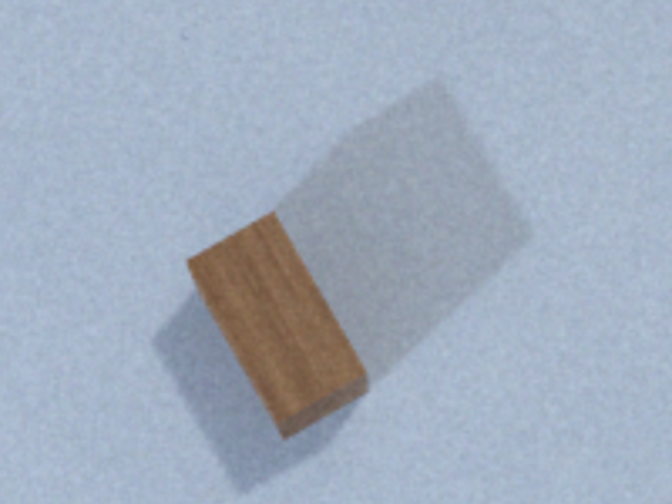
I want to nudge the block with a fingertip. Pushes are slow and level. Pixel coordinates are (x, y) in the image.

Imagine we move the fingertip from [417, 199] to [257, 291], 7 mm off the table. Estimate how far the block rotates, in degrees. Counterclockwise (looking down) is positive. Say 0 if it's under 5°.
36
